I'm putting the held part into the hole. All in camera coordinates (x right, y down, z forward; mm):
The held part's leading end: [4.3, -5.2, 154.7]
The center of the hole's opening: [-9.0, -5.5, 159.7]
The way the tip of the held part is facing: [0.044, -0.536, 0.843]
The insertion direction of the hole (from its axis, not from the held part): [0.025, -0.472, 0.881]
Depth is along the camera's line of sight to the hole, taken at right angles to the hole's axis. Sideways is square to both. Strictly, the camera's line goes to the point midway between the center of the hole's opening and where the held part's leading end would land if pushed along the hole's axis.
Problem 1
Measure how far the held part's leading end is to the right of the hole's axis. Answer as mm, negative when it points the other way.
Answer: +13.2
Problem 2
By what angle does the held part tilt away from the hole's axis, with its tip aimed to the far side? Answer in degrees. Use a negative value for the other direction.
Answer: -4.3
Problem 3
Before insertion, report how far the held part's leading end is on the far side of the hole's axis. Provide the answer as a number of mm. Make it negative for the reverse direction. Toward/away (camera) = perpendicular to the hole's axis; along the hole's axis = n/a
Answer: -3.2
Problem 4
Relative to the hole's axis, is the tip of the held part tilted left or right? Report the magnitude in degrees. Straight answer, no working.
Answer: 0.7° right
